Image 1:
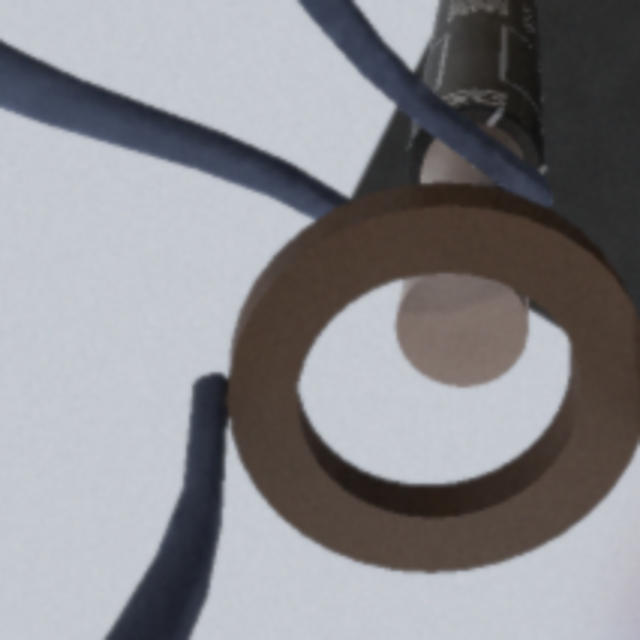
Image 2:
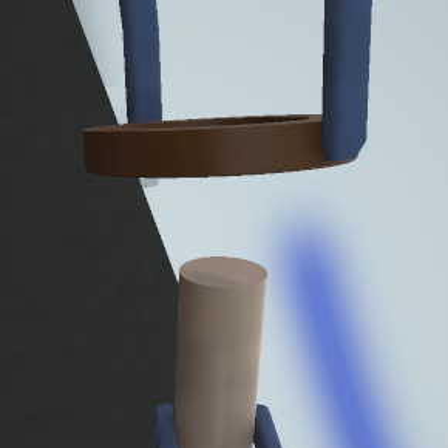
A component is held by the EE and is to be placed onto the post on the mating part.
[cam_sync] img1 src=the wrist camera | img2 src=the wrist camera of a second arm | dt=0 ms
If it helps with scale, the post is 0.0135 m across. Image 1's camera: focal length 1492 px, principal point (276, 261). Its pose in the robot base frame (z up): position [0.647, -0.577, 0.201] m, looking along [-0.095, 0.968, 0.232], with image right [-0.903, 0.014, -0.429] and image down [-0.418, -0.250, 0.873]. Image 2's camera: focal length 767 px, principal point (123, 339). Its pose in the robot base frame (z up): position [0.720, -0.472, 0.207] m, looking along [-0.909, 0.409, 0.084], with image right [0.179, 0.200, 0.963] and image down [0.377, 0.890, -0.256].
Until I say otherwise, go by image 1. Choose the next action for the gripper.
Tilt the component's rear end 9° left, pivoting on its leading end. Move the component 4 mm farther from the camera. Then slide it straight on.
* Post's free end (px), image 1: (461, 328)
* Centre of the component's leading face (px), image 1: (433, 369)
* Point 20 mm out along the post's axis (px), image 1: (453, 424)
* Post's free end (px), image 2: (223, 271)
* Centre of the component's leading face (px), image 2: (218, 162)
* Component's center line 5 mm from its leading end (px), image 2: (217, 125)
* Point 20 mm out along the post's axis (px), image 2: (231, 139)
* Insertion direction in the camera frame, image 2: [0.00, 0.90, 0.44]
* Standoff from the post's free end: 18 mm
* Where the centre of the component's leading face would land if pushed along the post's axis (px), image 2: (212, 281)
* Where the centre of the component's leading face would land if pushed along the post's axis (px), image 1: (442, 290)

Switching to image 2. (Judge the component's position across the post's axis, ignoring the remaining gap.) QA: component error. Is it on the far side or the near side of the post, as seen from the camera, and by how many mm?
Near side, 4 mm

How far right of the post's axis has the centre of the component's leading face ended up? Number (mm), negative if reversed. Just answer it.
-2

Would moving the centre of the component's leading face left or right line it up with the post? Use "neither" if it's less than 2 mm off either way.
neither
